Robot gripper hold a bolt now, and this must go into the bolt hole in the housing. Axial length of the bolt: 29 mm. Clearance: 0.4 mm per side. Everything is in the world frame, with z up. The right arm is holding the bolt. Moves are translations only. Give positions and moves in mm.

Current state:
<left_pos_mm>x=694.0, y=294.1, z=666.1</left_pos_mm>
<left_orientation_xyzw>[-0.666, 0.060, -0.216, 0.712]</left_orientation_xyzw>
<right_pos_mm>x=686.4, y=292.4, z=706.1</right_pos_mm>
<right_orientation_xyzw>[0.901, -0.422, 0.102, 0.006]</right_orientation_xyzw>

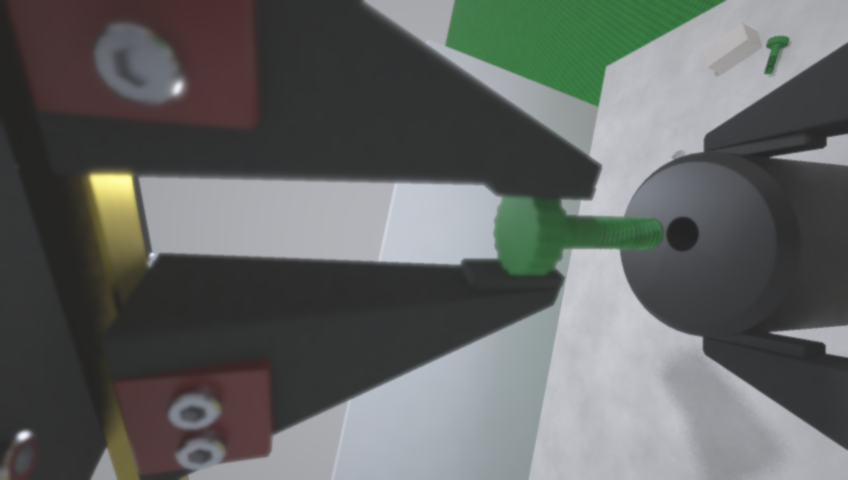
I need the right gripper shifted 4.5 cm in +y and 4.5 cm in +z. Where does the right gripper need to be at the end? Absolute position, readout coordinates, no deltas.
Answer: x=686.4, y=337.4, z=751.1
